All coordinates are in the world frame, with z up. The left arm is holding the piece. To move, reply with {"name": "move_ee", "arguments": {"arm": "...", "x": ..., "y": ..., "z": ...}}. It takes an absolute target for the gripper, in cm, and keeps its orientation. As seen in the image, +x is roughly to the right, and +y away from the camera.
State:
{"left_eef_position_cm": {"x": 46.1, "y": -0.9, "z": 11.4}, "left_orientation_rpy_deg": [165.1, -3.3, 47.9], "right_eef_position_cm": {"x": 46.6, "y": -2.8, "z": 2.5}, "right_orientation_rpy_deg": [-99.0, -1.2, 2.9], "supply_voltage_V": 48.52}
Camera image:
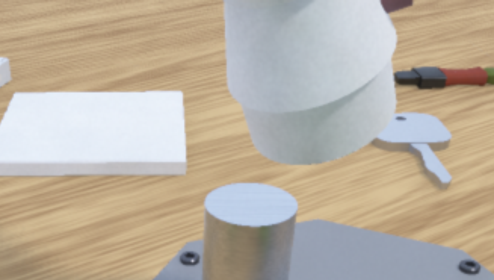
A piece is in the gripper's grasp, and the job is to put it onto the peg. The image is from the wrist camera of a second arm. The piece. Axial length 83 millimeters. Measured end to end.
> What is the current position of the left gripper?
{"x": 46.1, "y": -0.9, "z": 11.4}
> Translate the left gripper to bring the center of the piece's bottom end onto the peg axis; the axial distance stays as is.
{"name": "move_ee", "arguments": {"arm": "left", "x": 45.0, "y": -0.4, "z": 11.4}}
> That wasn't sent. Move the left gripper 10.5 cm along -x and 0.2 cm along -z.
{"name": "move_ee", "arguments": {"arm": "left", "x": 35.6, "y": -0.9, "z": 11.2}}
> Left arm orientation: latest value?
[165.1, -3.3, 47.9]
